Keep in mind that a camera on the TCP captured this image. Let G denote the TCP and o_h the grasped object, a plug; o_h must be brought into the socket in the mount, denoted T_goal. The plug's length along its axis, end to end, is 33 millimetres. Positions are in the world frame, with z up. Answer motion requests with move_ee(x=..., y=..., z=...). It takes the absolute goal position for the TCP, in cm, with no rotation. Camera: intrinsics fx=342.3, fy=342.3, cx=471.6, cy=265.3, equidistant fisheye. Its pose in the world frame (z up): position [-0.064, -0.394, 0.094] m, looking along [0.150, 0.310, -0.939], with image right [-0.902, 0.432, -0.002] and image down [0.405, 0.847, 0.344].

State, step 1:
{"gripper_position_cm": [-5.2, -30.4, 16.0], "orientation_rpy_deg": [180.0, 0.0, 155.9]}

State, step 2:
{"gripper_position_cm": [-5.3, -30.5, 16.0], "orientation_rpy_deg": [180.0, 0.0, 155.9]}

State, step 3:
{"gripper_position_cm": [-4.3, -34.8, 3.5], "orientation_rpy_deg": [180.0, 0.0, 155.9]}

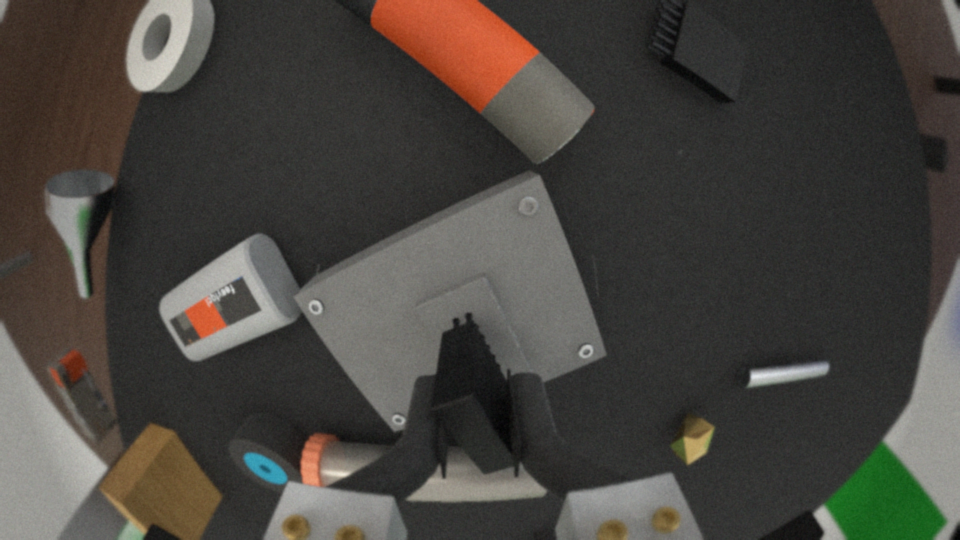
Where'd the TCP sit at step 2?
[-5.3, -30.5, 16.0]
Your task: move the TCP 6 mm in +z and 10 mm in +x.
move_ee(x=-3.3, y=-34.8, z=4.1)
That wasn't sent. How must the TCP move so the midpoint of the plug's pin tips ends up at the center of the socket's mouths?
move_ee(x=-4.3, y=-34.8, z=3.5)
